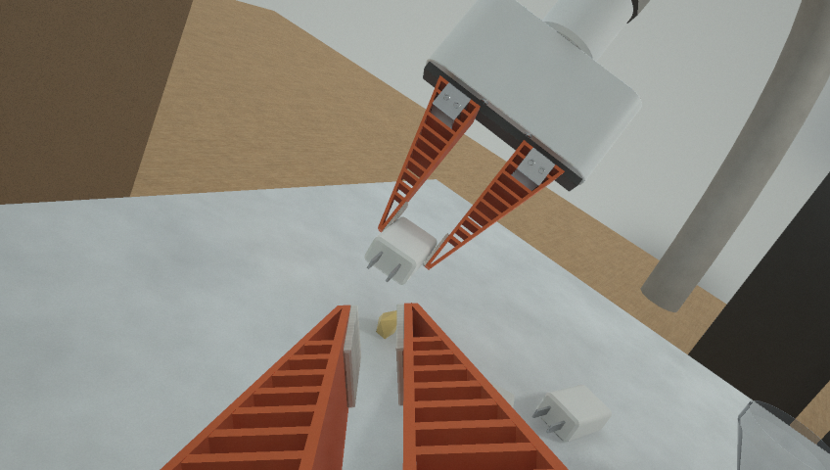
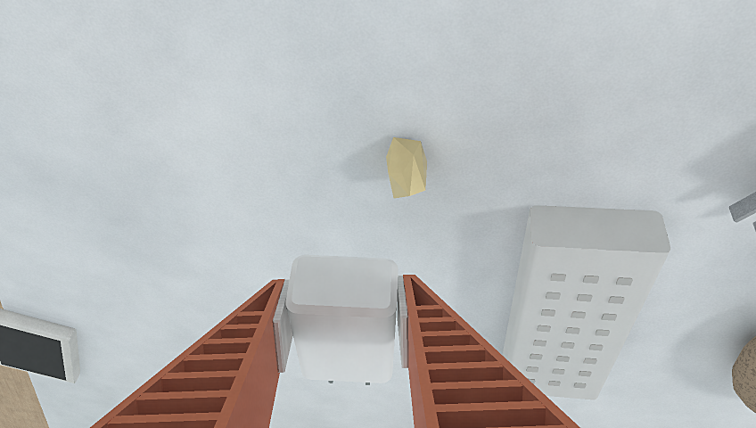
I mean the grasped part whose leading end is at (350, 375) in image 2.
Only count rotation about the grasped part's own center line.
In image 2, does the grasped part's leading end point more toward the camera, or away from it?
Away
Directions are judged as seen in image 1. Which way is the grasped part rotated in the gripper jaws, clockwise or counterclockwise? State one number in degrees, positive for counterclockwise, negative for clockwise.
5
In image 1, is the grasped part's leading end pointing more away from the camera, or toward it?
Toward
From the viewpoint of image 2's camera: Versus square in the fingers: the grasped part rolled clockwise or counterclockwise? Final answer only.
Clockwise
